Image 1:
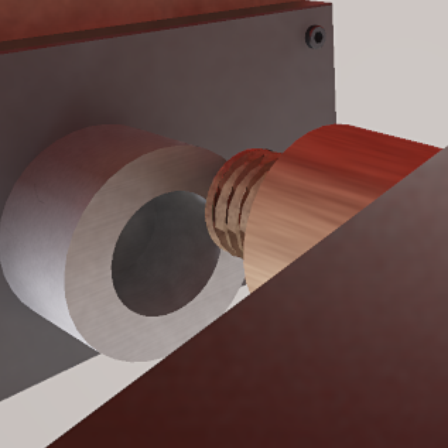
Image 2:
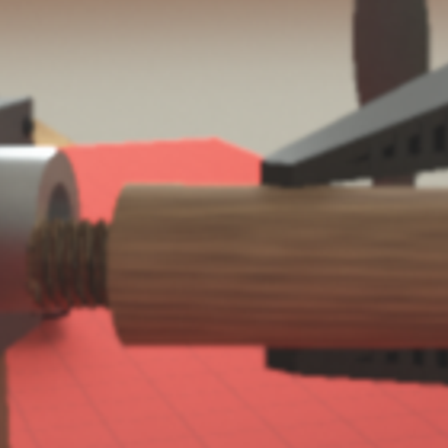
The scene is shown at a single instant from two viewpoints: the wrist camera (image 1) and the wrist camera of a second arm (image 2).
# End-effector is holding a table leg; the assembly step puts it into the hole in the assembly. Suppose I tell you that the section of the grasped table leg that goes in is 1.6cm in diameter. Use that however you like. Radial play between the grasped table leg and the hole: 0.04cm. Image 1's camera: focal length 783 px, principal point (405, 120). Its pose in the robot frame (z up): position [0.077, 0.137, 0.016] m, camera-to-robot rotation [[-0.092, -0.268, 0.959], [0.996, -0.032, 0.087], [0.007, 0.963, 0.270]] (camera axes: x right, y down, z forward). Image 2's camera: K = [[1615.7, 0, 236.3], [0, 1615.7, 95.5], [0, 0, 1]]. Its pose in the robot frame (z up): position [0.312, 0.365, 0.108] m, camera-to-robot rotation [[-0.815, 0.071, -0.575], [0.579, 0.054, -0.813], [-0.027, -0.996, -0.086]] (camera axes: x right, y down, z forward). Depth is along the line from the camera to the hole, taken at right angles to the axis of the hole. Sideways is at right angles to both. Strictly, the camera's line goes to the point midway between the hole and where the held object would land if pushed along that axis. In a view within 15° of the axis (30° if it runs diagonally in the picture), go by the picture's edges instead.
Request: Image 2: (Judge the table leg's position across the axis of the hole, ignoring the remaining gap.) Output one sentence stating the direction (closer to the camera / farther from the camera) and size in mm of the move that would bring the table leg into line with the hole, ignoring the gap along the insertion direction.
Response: Move it 12.4 mm farther from the camera.

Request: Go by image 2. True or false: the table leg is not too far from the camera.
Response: True

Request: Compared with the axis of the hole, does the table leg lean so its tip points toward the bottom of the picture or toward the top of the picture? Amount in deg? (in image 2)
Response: 0°
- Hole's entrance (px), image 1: (169, 253)
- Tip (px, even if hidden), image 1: (247, 200)
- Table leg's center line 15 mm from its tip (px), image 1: (322, 226)
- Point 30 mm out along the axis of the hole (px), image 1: (335, 327)
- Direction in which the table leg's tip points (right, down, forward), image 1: [-0.78, -0.16, 0.61]
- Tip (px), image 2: (38, 263)
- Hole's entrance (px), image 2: (59, 230)
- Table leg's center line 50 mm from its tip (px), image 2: (331, 265)
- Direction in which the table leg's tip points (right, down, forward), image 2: [-0.98, 0.01, 0.18]
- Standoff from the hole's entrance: 0.2 mm
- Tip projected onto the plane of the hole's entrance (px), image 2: (37, 263)
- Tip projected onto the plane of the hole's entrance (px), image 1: (246, 200)
